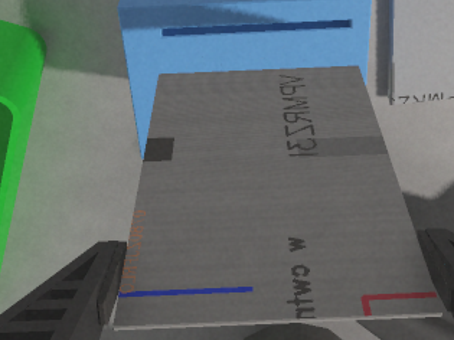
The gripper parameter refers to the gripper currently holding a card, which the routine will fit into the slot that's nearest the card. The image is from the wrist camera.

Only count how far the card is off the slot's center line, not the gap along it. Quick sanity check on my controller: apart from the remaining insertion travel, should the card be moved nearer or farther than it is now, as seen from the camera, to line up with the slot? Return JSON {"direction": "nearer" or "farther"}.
{"direction": "nearer"}

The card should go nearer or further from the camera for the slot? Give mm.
Nearer, 3 mm.

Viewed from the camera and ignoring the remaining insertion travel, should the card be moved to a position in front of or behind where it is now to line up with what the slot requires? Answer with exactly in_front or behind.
in_front
